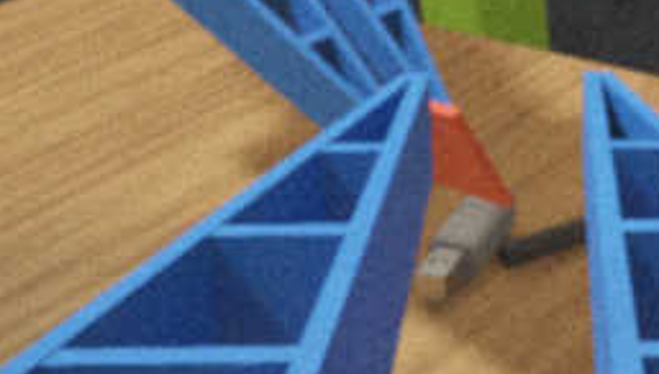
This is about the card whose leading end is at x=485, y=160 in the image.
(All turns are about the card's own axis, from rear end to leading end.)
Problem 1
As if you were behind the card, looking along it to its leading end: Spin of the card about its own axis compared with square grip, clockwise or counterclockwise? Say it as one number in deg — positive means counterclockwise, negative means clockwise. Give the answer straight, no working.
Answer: -20

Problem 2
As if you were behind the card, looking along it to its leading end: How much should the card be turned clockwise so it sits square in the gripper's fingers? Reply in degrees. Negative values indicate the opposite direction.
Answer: -20

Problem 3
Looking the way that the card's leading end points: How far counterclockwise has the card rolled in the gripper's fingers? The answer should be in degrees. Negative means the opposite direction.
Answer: -20
